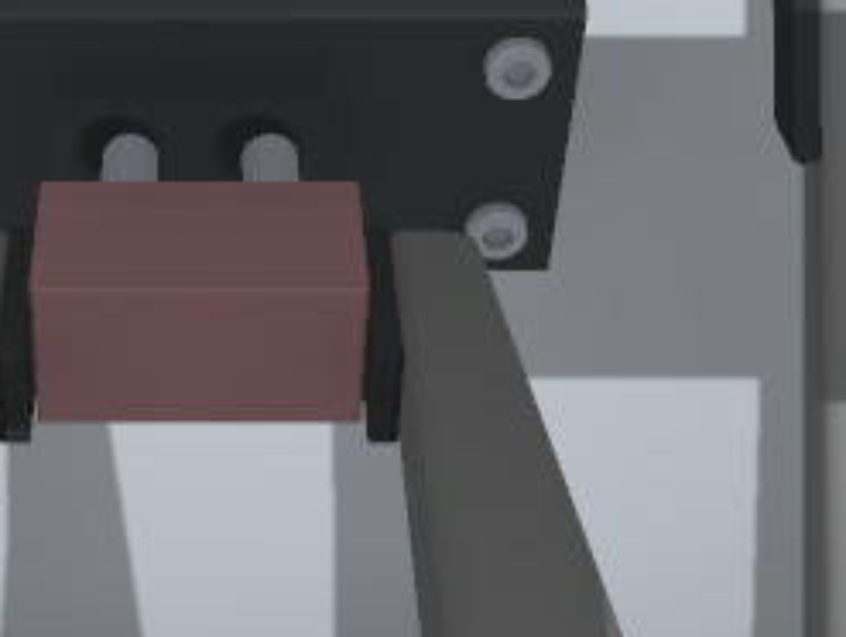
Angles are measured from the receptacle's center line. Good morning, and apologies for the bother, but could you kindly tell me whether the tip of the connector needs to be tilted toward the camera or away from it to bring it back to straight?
Toward
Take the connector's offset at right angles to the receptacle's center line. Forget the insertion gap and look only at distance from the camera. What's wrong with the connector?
Too close to the camera.
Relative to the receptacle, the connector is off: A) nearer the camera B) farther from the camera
A
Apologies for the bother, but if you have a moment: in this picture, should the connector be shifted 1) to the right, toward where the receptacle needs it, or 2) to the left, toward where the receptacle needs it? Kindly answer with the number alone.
2
